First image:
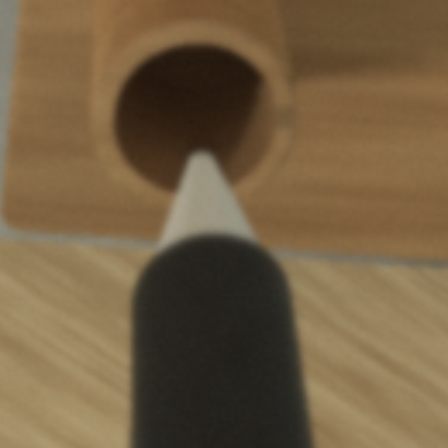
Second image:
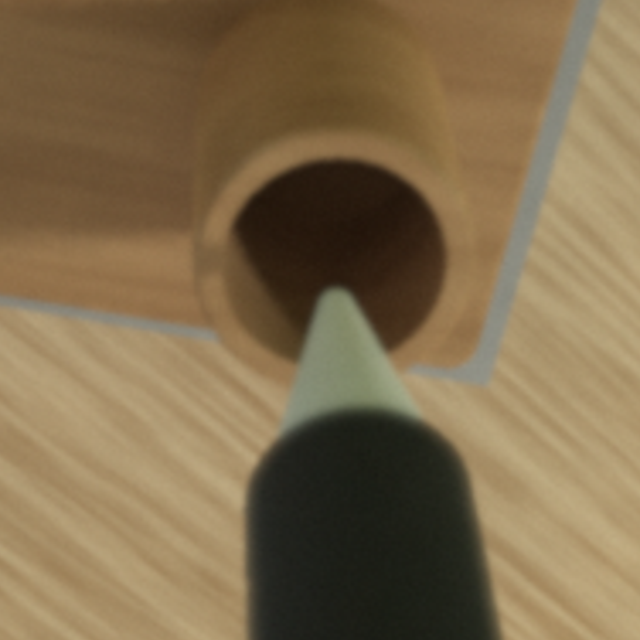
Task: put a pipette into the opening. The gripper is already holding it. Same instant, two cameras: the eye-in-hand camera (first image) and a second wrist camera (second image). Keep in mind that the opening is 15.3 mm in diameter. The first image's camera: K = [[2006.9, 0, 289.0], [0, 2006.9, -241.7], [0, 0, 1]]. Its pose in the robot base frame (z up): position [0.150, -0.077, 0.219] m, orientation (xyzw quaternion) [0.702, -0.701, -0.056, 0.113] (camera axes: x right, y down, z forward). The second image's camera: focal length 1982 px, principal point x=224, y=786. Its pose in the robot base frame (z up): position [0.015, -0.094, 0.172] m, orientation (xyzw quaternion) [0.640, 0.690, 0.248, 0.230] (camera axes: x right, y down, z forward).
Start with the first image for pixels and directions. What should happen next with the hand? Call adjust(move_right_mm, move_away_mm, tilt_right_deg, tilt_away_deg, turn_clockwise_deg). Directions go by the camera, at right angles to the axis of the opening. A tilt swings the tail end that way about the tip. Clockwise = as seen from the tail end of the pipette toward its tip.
adjust(-0.3, -0.9, 0, 0, 0)
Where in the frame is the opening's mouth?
x=195, y=119
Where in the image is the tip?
x=201, y=163
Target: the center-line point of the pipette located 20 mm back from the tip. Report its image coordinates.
x=209, y=273
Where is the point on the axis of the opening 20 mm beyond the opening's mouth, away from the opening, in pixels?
x=203, y=218
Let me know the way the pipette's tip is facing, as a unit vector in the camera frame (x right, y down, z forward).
[-0.07, -0.24, 0.97]
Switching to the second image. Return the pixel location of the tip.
x=335, y=305
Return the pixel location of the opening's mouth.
x=334, y=267
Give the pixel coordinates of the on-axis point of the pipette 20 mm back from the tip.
x=353, y=461
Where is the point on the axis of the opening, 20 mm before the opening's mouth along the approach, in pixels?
x=348, y=411
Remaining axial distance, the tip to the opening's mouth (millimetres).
7.6 mm
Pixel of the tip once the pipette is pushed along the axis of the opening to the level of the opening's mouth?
x=330, y=254
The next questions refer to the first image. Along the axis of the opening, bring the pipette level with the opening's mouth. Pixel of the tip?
x=198, y=128
